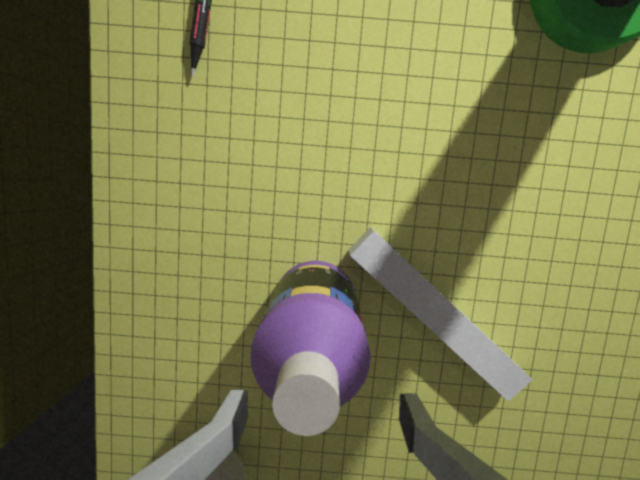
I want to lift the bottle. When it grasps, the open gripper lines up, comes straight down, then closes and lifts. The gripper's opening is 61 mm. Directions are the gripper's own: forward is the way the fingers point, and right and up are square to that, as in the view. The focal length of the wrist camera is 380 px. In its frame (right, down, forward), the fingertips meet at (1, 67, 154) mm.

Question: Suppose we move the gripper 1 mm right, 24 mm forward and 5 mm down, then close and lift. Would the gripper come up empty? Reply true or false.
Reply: false

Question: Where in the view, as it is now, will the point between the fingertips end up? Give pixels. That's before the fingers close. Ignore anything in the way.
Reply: (325, 384)

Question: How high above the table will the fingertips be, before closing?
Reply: 119 mm

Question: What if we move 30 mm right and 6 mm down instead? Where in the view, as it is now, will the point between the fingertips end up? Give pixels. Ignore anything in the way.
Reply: (397, 418)

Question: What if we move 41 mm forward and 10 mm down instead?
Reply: (323, 375)

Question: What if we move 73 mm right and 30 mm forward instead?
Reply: (475, 370)

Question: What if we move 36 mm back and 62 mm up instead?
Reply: (325, 279)

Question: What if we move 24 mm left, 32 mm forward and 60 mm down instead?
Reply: (276, 473)

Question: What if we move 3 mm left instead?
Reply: (315, 404)
